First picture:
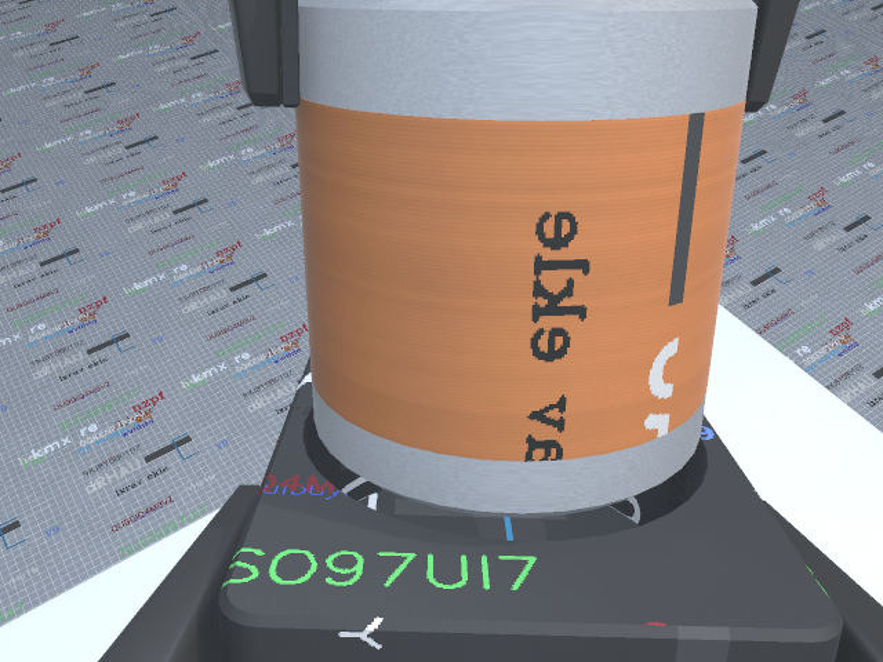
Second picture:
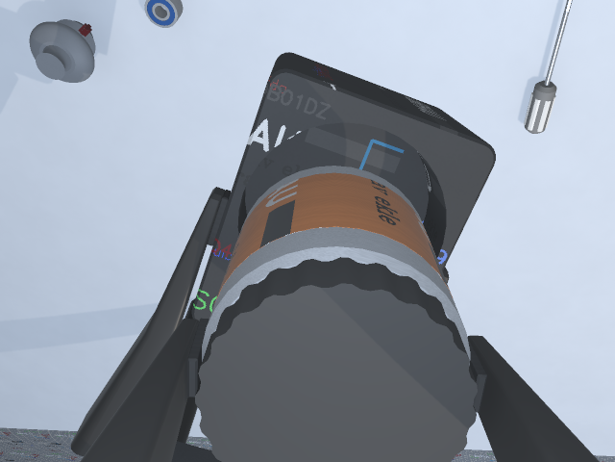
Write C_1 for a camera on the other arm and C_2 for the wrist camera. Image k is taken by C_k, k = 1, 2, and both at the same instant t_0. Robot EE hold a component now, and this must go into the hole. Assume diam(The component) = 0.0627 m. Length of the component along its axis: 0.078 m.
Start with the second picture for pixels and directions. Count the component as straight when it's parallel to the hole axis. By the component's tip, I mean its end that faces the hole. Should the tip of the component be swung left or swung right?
It should be swung left.
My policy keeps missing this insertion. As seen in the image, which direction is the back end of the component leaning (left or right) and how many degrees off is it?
Left, 3.0 degrees
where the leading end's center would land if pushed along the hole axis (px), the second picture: (331, 247)
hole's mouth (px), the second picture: (342, 226)
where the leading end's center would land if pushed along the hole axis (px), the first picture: (501, 450)
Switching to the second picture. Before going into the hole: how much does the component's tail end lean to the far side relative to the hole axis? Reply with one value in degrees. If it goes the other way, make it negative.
1.0
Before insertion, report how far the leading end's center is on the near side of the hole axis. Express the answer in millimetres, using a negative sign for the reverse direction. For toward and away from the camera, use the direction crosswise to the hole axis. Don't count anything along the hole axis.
-6.8
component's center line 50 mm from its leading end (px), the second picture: (334, 336)
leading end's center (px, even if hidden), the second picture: (332, 255)
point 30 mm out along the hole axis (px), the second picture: (349, 262)
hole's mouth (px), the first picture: (502, 428)
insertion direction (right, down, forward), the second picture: [-0.02, -0.35, 0.93]
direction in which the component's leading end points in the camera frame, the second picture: [0.03, -0.38, 0.92]
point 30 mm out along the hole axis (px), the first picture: (514, 266)
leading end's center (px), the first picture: (504, 415)
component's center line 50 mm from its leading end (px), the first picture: (514, 108)
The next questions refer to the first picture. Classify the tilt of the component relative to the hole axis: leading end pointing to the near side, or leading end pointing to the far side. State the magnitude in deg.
far side, 2.6°
